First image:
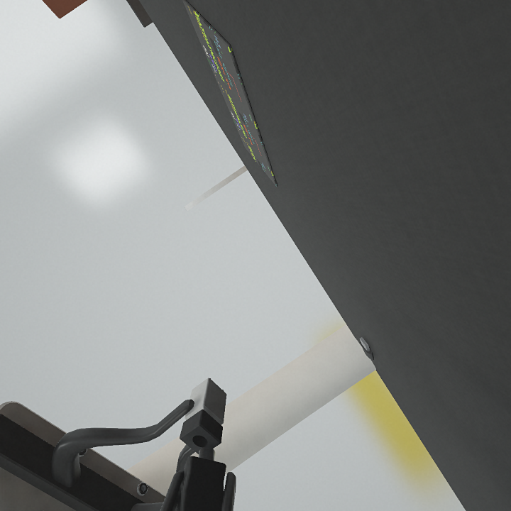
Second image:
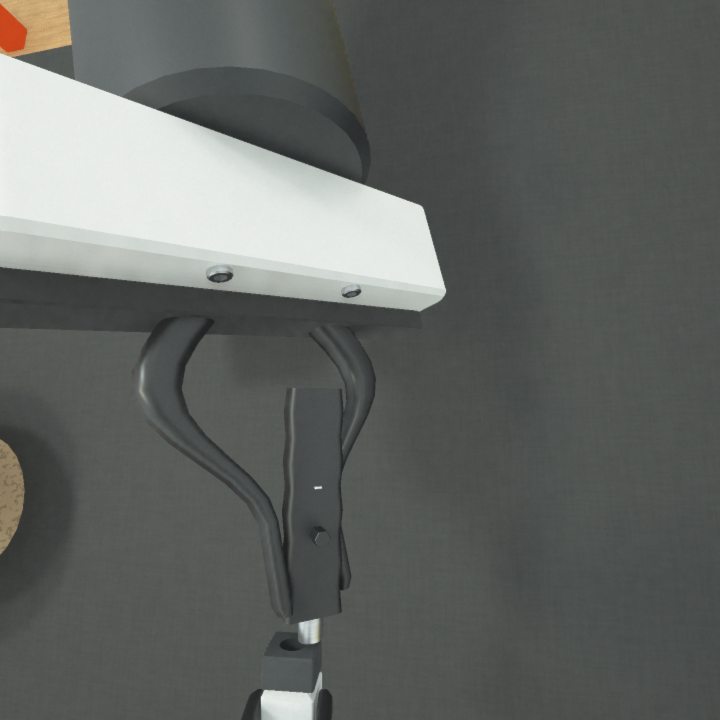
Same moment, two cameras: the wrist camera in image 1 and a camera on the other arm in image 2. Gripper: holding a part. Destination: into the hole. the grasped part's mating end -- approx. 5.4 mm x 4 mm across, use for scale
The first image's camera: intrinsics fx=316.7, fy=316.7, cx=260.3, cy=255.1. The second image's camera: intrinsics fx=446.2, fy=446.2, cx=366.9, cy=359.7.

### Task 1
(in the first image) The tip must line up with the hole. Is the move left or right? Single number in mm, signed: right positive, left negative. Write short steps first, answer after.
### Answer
Tip at [207, 451], hole at [200, 441]
Gap along the axis ≈ 1.4 mm
Pushed straight in, it lands at [208, 447]
Its miss has a component of 8.9 px right
Scale that way ≈ 3.06 px/mm
Offset = 8.9 / 3.06 = 2.9 mm
So: -2.9
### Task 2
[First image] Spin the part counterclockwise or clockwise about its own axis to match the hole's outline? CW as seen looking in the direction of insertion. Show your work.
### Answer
Across its tip, its midline runs from [199, 449] to [215, 453]
Matched to the hole, that would run from [201, 446] to [212, 456]
So it's rolled about 30° counterclockwise
So: Clockwise
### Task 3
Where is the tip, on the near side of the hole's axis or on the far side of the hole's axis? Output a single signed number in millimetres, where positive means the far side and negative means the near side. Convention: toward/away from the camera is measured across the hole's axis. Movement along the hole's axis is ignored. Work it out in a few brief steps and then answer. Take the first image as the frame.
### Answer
The first image: tip at [207, 451], hole at [200, 441]
The second image: tip at [310, 638], hole at [293, 644]
Let g be the gap along the axis, d the offset away from the first image's camera, and s the offset to the right in the first image
s ≈ 2.9 mm
In the first image it looks 2.6 mm out along the axis: 0.76 g + 0.65 d - 0.01 s = 2.6
In the second image it looks 0.7 mm out along the axis: 0.86 g - 0.46 d + 0.22 s = 0.7
Solving: g = 1.4 mm, d = 2.4 mm
So: 2.4
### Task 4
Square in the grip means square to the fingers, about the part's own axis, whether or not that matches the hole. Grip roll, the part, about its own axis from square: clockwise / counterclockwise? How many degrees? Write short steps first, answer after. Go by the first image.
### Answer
Across its tip, its midline runs from [199, 449] to [215, 453]
Square in the fingers, that would run from [199, 451] to [215, 451]
So it's rolled about 19° clockwise
So: 19° clockwise
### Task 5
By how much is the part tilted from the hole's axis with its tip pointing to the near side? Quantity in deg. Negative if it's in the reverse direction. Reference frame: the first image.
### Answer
-2
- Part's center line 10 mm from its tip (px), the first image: [203, 481]
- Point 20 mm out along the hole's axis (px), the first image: [188, 506]
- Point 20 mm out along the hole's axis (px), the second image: [293, 547]
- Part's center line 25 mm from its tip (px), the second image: [312, 516]
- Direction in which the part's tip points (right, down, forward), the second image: [-0.01, 1.00, -0.07]
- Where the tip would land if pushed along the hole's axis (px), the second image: [310, 645]
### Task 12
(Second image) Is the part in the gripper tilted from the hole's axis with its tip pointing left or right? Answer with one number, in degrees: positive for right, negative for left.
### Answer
0
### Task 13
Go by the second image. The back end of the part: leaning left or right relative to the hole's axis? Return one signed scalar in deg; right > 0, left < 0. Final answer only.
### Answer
0
